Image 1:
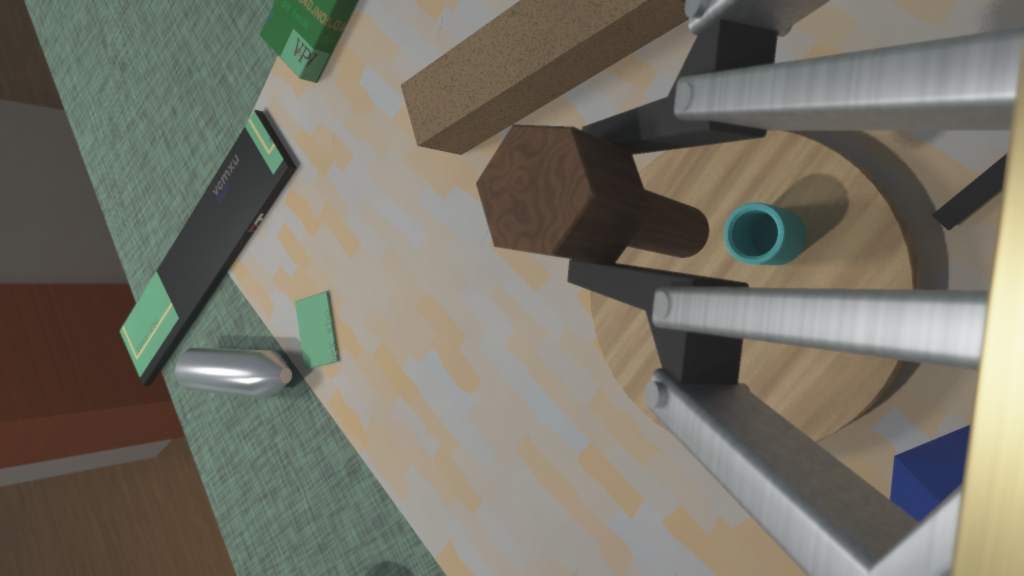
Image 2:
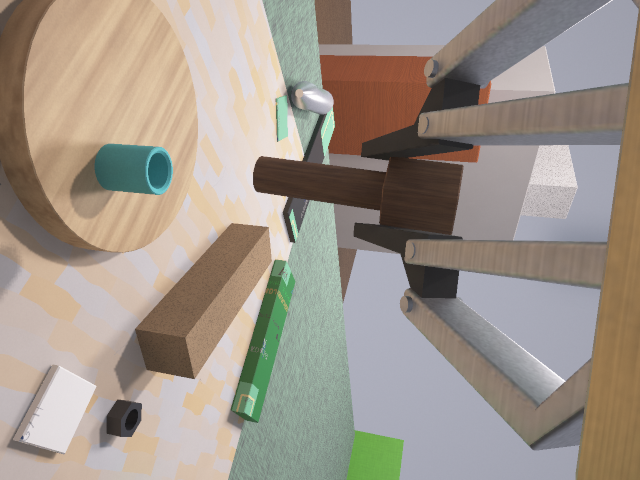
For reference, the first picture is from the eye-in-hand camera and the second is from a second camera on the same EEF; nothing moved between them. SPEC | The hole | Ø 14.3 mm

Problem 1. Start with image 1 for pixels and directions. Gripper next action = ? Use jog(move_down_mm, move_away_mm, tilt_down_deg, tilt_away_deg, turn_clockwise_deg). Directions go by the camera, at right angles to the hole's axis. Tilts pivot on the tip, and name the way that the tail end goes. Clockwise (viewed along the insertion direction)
jog(-2.4, -4.9, 3, 0, 0)
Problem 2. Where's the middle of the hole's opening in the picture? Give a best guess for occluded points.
[753, 233]
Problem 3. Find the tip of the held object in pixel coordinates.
[684, 231]
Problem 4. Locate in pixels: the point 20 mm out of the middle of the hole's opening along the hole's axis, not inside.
[730, 229]
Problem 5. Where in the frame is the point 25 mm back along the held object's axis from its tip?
[643, 220]
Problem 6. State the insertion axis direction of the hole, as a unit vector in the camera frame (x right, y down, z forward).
[0.59, -0.01, 0.81]
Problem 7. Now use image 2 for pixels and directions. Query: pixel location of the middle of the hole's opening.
[160, 171]
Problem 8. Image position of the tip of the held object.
[260, 174]
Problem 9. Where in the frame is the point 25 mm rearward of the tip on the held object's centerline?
[322, 182]
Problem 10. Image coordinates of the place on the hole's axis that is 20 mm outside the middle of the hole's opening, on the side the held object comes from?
[205, 174]
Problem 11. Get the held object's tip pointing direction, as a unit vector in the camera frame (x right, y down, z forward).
[-0.96, -0.16, 0.24]
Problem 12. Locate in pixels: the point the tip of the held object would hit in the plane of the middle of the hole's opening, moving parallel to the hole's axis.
[167, 167]
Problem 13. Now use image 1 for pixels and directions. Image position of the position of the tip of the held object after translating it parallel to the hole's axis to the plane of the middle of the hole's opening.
[736, 238]
